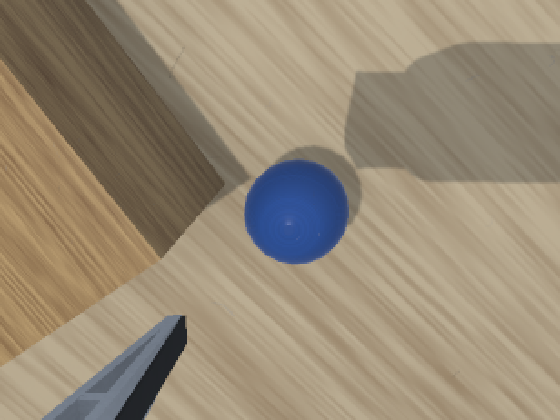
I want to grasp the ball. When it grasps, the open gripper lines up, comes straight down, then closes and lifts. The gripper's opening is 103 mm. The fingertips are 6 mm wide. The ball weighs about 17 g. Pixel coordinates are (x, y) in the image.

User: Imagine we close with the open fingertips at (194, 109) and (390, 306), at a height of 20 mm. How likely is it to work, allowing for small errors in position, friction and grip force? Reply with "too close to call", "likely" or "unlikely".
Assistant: likely
